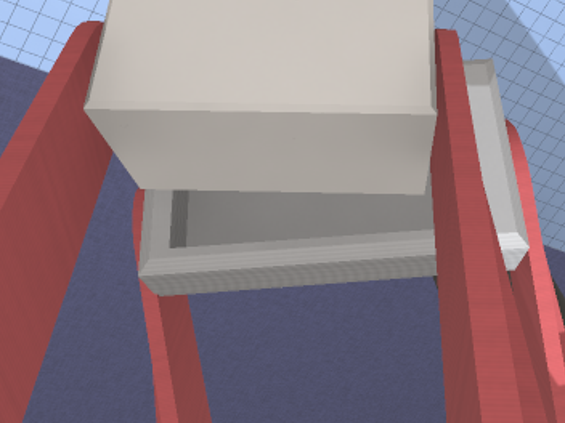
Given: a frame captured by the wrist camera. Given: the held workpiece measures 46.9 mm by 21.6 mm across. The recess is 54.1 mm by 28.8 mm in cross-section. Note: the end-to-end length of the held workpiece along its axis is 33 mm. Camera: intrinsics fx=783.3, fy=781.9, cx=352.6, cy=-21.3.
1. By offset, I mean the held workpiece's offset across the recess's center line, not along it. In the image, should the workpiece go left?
No
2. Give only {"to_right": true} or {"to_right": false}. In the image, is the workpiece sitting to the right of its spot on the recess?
{"to_right": false}
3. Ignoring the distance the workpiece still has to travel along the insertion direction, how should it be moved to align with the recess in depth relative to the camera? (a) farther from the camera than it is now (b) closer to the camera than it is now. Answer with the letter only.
b
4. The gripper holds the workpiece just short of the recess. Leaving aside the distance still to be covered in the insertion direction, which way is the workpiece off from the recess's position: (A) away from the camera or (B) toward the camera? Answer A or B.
A
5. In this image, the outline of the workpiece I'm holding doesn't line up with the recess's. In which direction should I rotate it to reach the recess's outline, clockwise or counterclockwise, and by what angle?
Counterclockwise, 6°.
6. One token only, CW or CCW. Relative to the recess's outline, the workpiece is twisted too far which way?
CW
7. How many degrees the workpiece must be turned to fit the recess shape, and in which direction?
6° counterclockwise
